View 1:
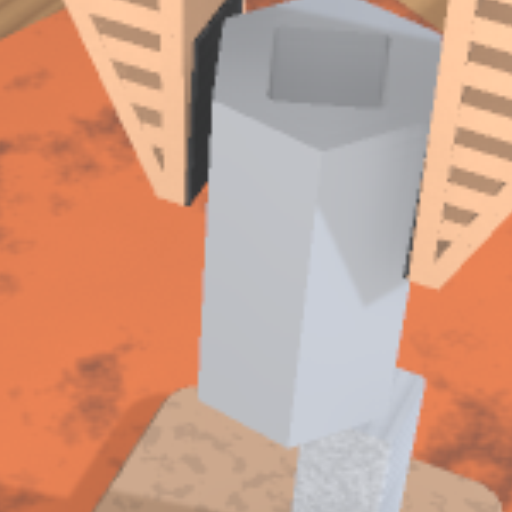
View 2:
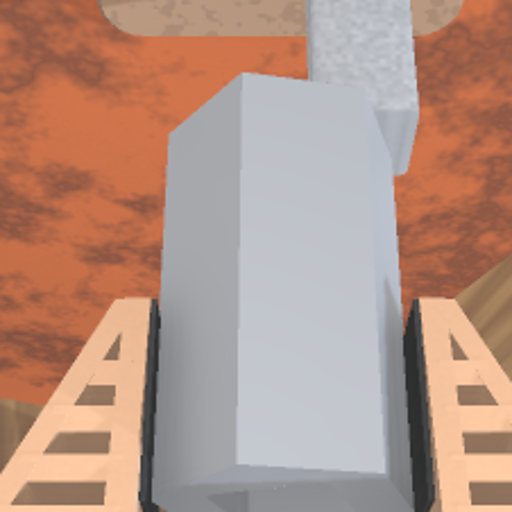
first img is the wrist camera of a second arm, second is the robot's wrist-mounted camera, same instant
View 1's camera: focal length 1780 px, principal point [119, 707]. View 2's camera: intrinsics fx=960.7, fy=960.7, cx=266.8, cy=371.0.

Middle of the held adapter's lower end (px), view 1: [294, 369]
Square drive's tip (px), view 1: [365, 394]
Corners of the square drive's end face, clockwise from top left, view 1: [338, 347], [427, 378], [392, 443], [301, 410]
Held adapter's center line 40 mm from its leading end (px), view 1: [323, 118]
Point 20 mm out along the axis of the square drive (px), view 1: [383, 278]
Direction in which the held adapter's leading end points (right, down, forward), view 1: [0.00, 0.55, 0.83]
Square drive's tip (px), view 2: [362, 144]
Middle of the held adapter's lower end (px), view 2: [282, 145]
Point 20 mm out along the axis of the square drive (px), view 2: [369, 282]
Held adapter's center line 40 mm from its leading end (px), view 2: [285, 445]
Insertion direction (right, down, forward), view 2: [0.00, -0.91, 0.42]
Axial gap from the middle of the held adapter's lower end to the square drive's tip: 0.1 mm
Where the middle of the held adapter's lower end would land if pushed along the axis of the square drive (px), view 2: [282, 144]
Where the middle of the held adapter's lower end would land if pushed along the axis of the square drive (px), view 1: [294, 370]
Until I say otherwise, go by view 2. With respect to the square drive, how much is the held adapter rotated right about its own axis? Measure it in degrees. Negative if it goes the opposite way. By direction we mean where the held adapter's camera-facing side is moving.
-19
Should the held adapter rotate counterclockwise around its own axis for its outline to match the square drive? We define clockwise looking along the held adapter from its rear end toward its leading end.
No
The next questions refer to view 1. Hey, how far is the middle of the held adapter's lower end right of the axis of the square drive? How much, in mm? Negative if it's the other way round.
-9.6
